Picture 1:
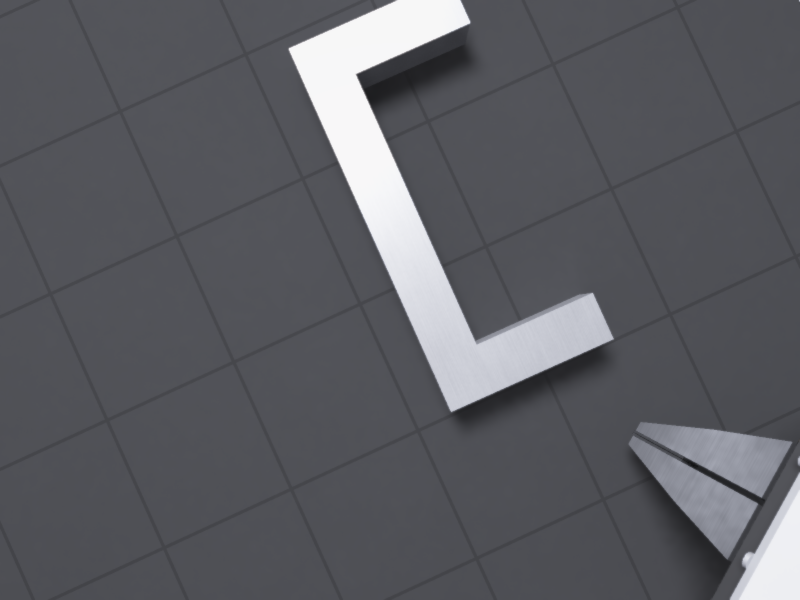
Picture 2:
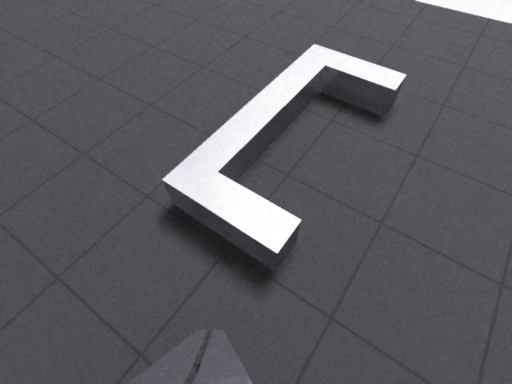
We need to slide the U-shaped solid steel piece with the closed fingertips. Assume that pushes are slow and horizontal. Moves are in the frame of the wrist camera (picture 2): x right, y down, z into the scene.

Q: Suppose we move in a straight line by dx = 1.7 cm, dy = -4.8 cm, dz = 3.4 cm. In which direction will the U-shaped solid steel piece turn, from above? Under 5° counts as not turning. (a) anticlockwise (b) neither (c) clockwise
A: b
